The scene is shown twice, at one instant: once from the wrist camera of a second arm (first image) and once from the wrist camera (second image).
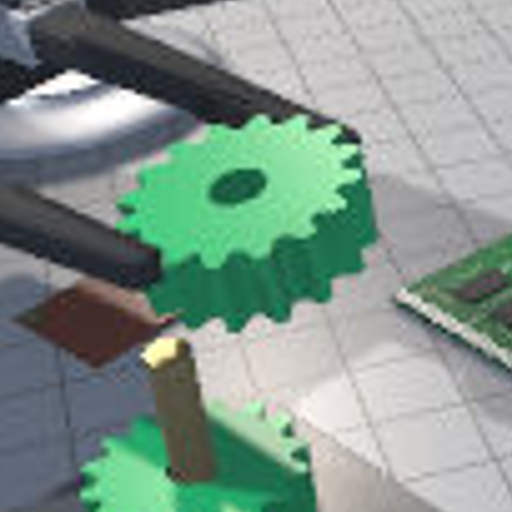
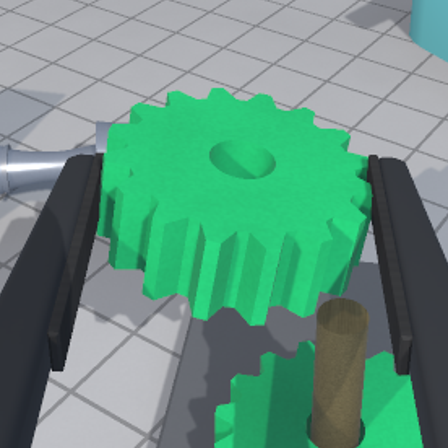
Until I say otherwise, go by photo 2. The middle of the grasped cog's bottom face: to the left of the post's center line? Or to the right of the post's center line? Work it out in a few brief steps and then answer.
Lower end at [229, 230], post at [343, 316]
Gap along the axis ≈ 13.0 mm
Pushed straight on, it lands at [229, 291]
Its miss has a component of 114.4 px to the left
Scale that way ≈ 5.94 px/mm
Offset = 114.4 / 5.94 = 19.3 mm
So: Left
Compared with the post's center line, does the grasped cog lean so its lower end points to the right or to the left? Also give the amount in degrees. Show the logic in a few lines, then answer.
Lower end at [229, 230]
10 mm back along its center line: [238, 180]
If it were straight, that would be at [228, 180]
The difference has a component of 9.5 px to the right
At about 6.24 px/mm, that's 9.5 / 6.24 = 1.5 mm
Its back end leans asin(1.5 / 10) = 9° that way, so its lower end points to the left
So: Left, 9 deg
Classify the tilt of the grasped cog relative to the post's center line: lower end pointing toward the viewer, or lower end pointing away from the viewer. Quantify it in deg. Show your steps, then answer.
Lower end at [229, 230]
10 mm back along its center line: [238, 180]
If it were straight, that would be at [228, 180]
The difference has a component of 0.5 px away from the viewer
At about 3.68 px/mm, that's 0.5 / 3.68 = 0.1 mm
Its back end leans asin(0.1 / 10) = 1° that way, so its lower end points toward the viewer
So: Toward, 1 deg
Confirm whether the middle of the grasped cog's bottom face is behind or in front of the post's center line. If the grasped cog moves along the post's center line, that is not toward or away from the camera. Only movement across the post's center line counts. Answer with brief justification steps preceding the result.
Photo 2: lower end at [229, 230], post at [343, 316]
Photo 1: lower end at [257, 250], post at [168, 351]
Let g be the gap along the axis, d the offset away from photo 2's camera, and s the offset to the right in photo 2
s ≈ -19.2 mm
In photo 2 it looks 11.9 mm out along the axis: 0.74 g + 0.68 d + 0.05 s = 11.9
In photo 1 it looks 14.1 mm out along the axis: 0.84 g - 0.47 d - 0.28 s = 14.1
Solving: g = 13.0 mm, d = 4.7 mm
So: Behind
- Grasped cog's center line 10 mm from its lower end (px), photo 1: [243, 205]
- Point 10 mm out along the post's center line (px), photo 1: [157, 304]
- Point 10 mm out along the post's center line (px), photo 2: [346, 268]
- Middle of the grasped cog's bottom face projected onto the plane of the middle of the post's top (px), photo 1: [267, 311]
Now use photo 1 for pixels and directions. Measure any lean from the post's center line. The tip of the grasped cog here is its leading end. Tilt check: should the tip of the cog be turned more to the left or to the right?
left
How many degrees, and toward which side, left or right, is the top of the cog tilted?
7 degrees, left
